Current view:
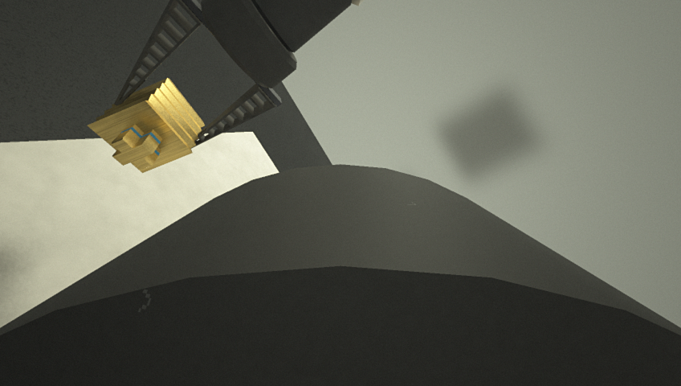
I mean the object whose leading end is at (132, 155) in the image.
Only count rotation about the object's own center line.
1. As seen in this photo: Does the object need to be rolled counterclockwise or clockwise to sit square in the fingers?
Counterclockwise
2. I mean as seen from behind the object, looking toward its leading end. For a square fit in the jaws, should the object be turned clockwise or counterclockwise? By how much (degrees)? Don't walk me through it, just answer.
15 degrees clockwise
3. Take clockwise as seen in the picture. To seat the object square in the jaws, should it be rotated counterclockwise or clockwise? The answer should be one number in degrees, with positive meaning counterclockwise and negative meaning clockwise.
+15
